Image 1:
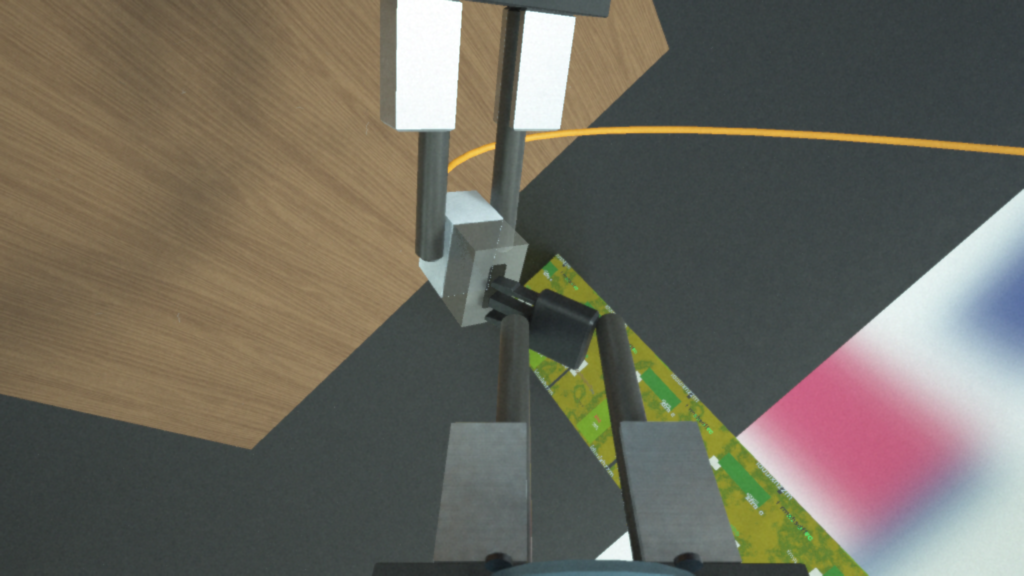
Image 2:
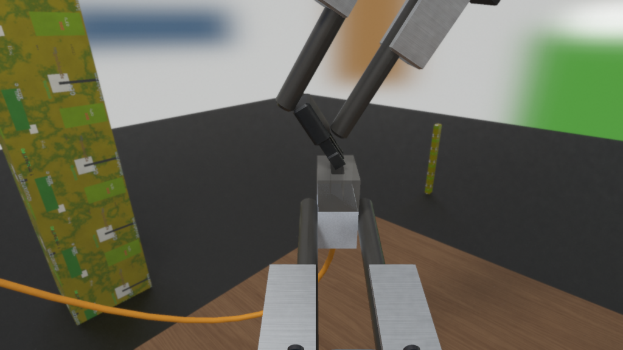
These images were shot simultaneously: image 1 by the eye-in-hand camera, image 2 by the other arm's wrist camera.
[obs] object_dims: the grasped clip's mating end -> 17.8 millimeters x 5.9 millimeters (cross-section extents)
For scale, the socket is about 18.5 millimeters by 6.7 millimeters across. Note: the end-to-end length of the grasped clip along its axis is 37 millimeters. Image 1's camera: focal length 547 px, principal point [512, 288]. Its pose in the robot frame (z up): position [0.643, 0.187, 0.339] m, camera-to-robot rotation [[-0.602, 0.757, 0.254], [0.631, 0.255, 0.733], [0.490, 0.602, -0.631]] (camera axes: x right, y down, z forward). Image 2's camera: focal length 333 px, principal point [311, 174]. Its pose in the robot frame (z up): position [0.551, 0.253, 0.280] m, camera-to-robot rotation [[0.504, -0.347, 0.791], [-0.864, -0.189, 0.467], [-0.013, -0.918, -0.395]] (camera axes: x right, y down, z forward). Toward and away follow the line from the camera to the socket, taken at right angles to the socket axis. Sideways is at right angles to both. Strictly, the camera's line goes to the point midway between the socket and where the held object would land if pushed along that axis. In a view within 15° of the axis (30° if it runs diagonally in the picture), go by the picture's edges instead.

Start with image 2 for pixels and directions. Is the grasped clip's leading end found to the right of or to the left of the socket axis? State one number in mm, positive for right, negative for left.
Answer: 1
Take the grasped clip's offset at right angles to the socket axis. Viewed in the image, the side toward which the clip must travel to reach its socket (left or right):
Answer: Left
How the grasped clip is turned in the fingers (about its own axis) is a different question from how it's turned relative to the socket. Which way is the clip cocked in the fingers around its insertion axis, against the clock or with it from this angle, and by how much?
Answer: With the clock, 25°
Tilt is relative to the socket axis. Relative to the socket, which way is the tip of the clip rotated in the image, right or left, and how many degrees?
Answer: Right, 32 degrees
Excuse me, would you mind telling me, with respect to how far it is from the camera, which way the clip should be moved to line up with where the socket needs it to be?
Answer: Nearer the camera
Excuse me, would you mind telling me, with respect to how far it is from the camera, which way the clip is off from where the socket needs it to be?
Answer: Too far from the camera
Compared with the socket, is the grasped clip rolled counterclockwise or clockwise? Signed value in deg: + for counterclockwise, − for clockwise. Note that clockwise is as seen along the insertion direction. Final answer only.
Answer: 0
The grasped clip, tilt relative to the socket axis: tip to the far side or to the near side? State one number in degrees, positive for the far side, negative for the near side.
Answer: 4
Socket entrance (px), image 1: [494, 286]
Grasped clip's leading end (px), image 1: [492, 297]
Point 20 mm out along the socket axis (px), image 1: [523, 322]
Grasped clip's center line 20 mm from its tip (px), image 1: [543, 321]
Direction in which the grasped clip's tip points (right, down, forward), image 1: [-0.87, -0.39, 0.30]
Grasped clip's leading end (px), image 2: [339, 160]
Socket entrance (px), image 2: [337, 166]
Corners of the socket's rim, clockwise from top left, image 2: [329, 160], [342, 159], [345, 174], [331, 174]
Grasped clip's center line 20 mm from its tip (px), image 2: [319, 129]
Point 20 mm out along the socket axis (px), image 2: [338, 129]
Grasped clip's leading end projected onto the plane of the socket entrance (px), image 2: [339, 164]
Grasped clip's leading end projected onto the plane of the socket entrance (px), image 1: [489, 294]
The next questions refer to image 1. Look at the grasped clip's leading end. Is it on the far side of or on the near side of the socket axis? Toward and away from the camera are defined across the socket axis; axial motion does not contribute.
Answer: Far side
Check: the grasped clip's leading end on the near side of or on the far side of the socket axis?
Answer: Far side
